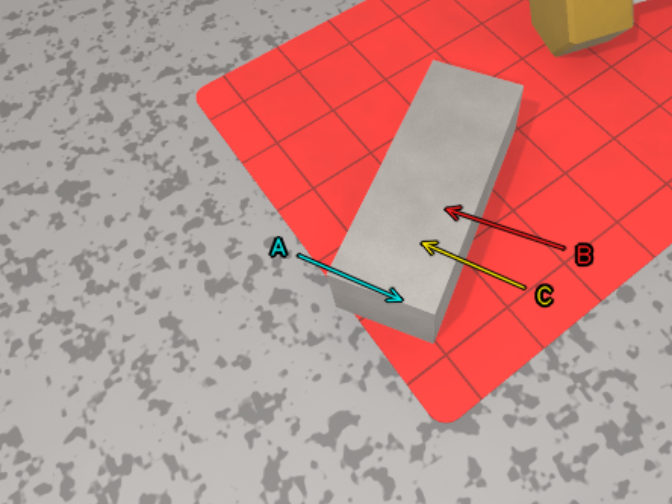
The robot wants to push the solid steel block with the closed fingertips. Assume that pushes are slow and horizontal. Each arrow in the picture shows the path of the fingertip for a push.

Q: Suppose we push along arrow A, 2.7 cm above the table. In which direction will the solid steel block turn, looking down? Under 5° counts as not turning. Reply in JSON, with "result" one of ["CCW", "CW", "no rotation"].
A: {"result": "CCW"}
